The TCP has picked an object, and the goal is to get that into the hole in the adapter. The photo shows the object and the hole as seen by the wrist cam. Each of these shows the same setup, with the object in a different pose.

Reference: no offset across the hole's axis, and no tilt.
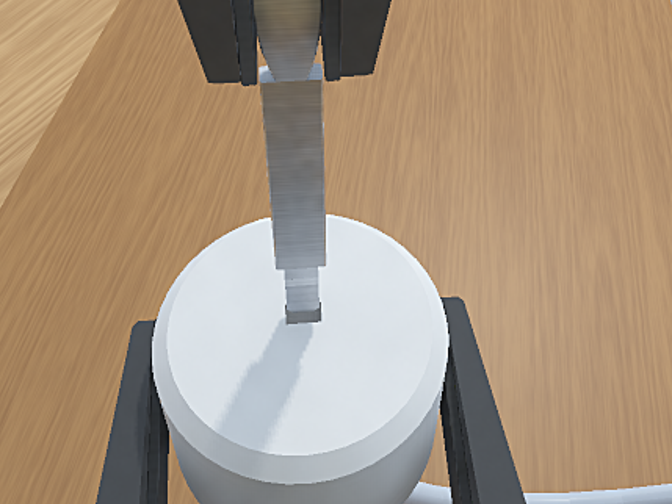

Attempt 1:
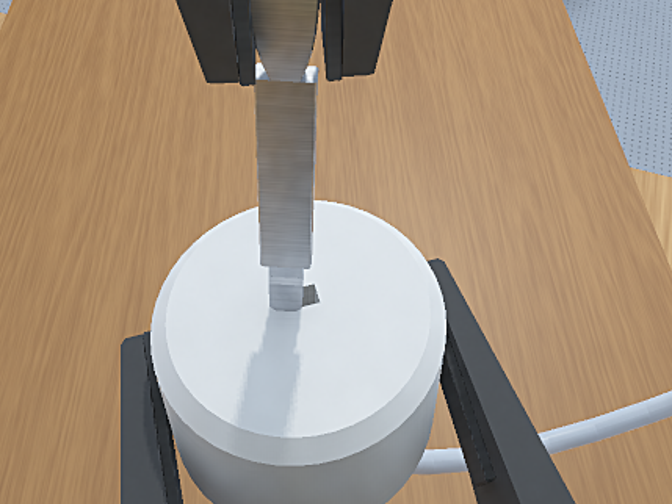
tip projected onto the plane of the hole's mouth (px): (286, 306)
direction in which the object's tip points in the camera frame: [-0.06, 0.75, 0.65]

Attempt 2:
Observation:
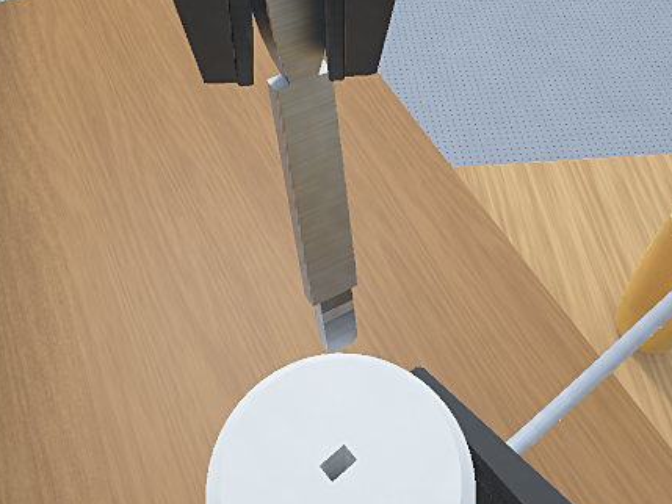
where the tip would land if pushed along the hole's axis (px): (339, 442)
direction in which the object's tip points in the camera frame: [0.08, 0.83, 0.55]

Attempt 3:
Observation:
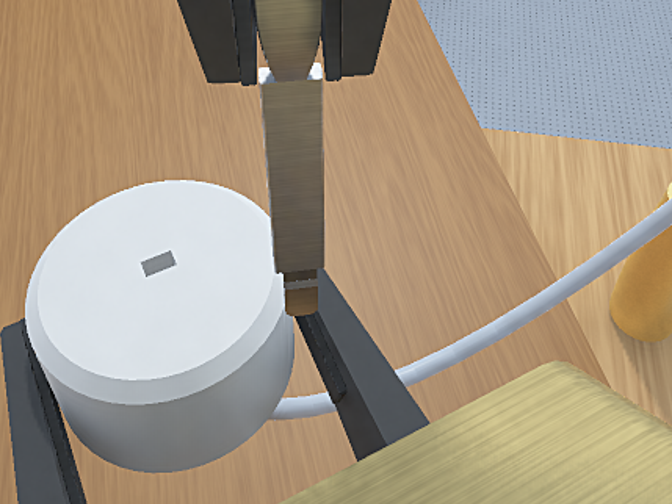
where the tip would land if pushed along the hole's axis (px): (303, 348)
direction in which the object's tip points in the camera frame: [-0.02, 0.76, 0.64]

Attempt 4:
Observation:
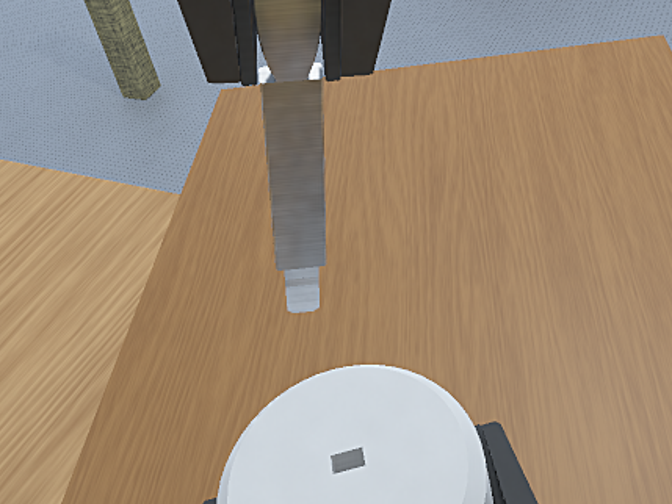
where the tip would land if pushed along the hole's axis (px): (344, 437)
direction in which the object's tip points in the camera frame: [-0.01, 0.76, 0.65]
